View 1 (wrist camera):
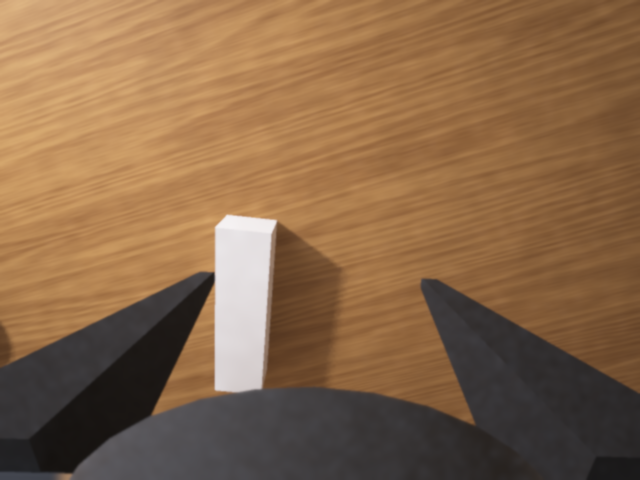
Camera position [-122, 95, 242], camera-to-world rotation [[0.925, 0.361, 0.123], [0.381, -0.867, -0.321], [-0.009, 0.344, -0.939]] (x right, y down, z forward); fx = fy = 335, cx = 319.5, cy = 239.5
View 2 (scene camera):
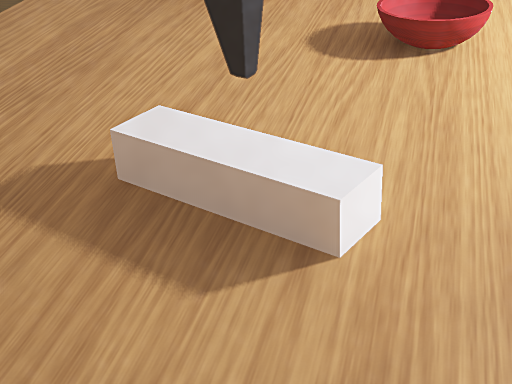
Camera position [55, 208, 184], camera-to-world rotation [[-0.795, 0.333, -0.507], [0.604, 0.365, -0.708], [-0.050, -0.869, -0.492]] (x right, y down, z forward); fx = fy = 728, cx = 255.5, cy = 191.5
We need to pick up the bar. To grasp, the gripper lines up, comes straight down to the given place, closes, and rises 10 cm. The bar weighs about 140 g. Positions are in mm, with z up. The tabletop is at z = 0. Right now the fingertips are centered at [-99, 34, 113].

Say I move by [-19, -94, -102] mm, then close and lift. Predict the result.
It's held firmly, and lifts cleanly.

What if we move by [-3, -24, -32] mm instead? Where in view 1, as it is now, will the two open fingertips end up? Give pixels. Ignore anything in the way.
[215, 284] and [378, 289]

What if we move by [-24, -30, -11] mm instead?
[156, 299] and [339, 305]

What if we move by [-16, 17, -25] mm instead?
[207, 211] and [392, 217]

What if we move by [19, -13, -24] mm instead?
[258, 288] and [429, 294]

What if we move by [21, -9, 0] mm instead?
[254, 308] and [452, 314]

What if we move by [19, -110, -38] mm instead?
[214, 401] and [350, 405]

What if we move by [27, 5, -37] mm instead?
[287, 255] and [450, 260]

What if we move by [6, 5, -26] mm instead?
[246, 248] and [422, 254]
